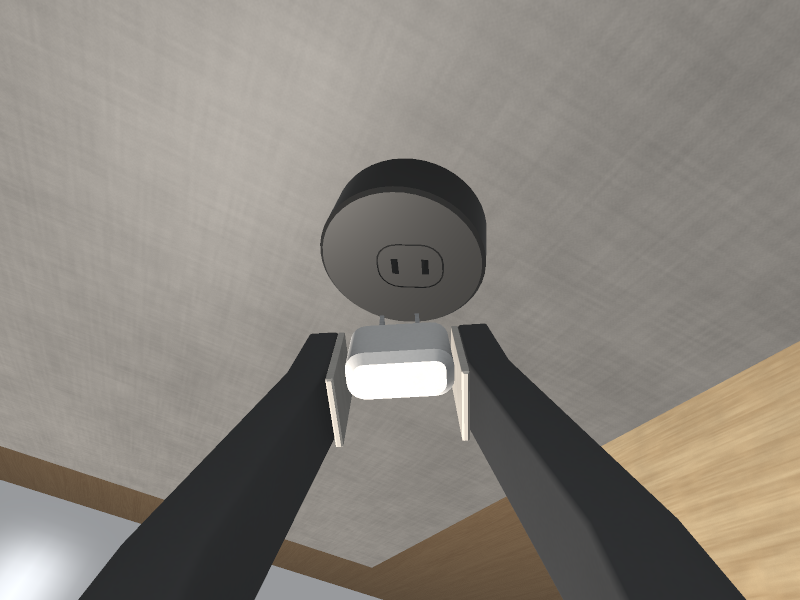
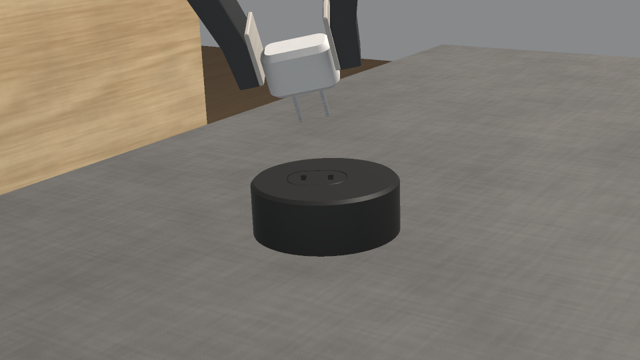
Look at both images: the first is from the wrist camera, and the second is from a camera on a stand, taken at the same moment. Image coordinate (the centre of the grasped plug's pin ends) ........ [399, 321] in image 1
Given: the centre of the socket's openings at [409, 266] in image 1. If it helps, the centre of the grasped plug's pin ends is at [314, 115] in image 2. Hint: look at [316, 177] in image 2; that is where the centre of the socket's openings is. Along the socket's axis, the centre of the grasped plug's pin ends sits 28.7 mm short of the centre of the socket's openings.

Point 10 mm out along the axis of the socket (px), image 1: [406, 282]
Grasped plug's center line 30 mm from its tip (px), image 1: [399, 365]
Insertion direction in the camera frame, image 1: [0.16, -0.67, 0.73]
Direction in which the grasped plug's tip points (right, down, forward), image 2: [0.23, 0.79, 0.57]
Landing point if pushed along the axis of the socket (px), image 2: [317, 175]
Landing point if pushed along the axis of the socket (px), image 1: [410, 273]

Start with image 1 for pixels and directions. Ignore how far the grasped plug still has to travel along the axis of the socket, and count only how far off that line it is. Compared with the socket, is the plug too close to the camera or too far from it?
Too far

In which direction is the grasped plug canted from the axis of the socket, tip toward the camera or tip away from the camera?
Away

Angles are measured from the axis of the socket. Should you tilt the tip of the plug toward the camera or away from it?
toward

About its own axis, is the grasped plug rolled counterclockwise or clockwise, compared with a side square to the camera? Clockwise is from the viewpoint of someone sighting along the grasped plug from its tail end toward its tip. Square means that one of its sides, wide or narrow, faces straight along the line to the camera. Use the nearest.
Counterclockwise

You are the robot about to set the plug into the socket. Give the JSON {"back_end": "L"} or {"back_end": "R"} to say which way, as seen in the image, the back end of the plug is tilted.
{"back_end": "R"}

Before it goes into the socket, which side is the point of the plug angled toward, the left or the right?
It's angled toward the left.

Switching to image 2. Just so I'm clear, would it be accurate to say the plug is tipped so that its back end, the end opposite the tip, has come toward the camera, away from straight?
Yes
